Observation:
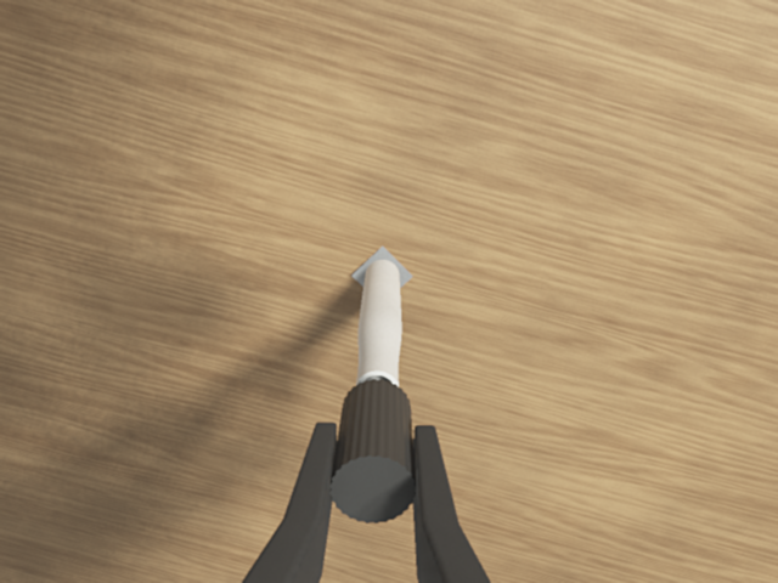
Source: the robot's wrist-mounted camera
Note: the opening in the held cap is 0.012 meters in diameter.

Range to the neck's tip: 14.3 cm
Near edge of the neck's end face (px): (378, 371)
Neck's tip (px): (377, 390)
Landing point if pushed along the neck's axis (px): (377, 390)

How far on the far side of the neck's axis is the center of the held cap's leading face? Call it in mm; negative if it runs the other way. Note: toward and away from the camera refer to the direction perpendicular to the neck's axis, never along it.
0.1

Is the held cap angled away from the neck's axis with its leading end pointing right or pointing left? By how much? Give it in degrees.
0 degrees
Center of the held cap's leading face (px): (376, 408)
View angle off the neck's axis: 32 degrees

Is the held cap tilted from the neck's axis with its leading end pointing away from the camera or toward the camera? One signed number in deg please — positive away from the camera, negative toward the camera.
0
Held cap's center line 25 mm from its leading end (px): (373, 476)
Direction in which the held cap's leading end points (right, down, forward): [-0.01, -0.38, 0.93]
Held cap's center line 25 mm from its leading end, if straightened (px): (373, 476)
